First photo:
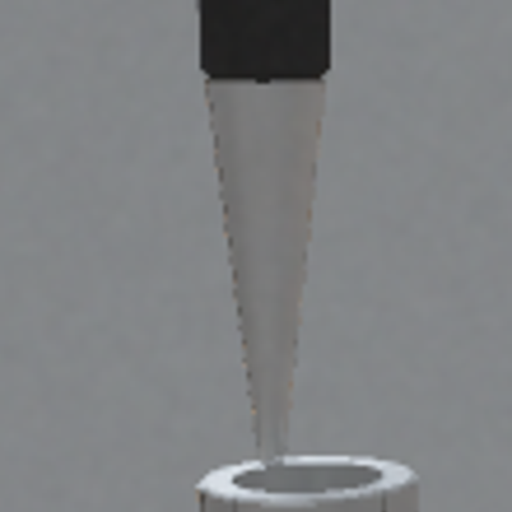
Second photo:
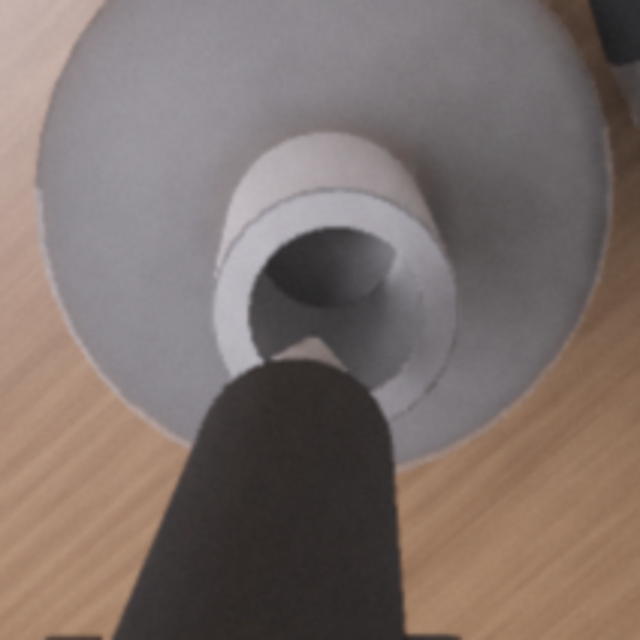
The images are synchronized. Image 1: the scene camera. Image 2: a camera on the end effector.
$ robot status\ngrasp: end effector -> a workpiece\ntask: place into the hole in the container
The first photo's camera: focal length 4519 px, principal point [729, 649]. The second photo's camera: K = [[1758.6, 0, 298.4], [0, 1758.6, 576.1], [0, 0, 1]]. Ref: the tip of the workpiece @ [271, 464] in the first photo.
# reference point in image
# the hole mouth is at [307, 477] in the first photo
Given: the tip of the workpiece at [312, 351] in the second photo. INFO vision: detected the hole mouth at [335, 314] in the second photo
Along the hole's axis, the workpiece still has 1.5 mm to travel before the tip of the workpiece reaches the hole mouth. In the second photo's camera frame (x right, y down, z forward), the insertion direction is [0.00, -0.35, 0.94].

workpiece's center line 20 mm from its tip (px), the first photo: [268, 260]
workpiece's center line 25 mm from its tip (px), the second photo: [302, 411]
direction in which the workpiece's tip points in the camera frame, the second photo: [0.04, -0.29, 0.96]
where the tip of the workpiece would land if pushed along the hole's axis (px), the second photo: [312, 347]
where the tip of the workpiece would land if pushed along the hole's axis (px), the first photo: [272, 479]
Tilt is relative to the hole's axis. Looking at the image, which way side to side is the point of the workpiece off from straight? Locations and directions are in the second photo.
Right
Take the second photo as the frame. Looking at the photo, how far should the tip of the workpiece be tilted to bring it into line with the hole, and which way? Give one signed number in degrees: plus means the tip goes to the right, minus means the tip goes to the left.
-2.2°
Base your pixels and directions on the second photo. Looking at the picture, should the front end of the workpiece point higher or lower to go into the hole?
higher
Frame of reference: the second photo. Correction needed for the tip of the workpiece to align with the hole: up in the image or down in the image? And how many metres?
0.0028 m up
